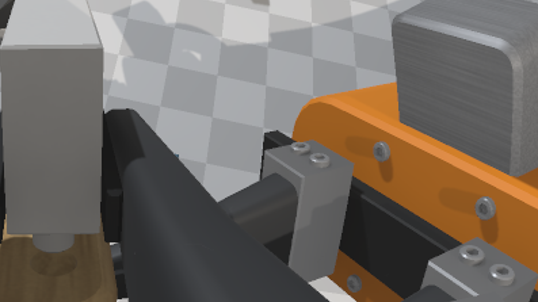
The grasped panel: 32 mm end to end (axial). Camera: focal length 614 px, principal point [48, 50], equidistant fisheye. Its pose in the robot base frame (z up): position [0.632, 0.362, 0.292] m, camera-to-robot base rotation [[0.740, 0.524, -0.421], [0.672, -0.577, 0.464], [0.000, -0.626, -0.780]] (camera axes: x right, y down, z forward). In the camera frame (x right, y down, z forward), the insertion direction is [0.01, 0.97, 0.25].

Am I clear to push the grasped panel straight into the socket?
Yes. It's lined up and straight, so slide it straight in.
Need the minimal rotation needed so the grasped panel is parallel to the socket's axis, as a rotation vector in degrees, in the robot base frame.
[0, 0, 0]
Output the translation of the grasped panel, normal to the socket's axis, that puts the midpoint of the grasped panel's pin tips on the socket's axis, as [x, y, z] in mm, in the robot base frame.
[0.0, 0.0, 0.0]
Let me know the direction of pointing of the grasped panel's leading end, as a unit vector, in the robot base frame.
[0.41, -0.43, -0.80]
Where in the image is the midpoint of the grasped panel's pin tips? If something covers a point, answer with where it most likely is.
[53, 214]
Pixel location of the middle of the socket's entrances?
[53, 231]
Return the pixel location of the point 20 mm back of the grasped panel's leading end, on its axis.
[52, 95]
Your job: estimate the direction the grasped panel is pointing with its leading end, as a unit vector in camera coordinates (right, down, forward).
[0.01, 0.97, 0.25]
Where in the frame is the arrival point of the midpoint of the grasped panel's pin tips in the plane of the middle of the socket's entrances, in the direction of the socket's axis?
[53, 231]
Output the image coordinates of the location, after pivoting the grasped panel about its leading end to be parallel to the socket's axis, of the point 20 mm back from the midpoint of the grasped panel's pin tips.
[52, 95]
